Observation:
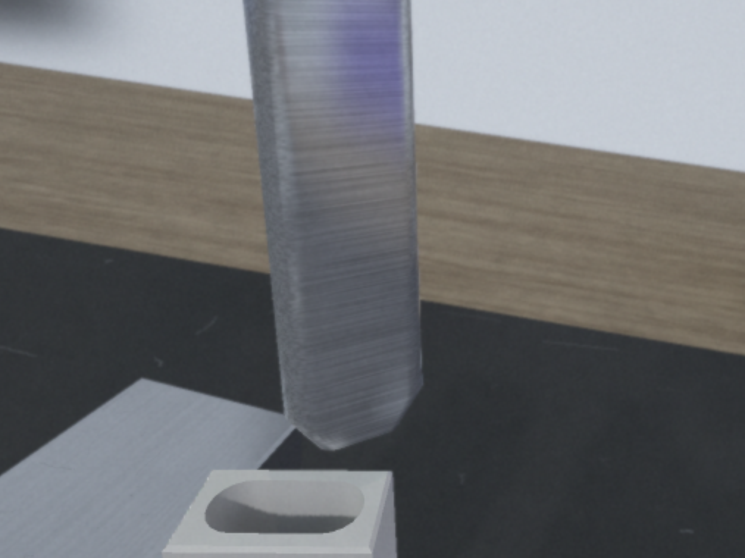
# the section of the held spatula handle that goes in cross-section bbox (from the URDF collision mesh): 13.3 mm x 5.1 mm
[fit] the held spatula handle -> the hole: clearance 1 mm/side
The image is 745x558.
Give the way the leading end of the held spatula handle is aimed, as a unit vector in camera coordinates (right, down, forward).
[-0.02, 0.95, 0.31]

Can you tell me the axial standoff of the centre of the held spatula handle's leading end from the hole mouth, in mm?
7.5 mm

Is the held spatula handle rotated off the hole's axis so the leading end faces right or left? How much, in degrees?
0°

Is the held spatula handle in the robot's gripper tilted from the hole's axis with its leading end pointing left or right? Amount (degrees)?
0°

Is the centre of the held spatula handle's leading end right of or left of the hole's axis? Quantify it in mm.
Right, 7.4 mm

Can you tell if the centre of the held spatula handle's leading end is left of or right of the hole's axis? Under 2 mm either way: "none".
Right

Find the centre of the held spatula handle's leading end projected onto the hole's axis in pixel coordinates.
[278, 442]

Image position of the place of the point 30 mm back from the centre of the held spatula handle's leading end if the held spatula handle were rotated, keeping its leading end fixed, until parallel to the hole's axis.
[338, 132]

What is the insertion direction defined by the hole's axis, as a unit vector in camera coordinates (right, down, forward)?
[-0.02, 0.95, 0.32]

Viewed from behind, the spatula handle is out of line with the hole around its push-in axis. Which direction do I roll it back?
Clockwise

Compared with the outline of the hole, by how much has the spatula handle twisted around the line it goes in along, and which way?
Anticlockwise, 31°.

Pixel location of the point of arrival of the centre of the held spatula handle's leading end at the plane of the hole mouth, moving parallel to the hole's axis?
[362, 493]

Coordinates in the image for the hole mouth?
[286, 505]

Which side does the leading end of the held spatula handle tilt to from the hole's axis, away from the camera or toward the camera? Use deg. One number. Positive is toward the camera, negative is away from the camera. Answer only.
+1

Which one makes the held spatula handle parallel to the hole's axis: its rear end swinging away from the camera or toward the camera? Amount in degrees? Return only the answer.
Toward, 1°

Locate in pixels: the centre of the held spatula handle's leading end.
[358, 432]

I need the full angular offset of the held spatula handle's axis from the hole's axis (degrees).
1°
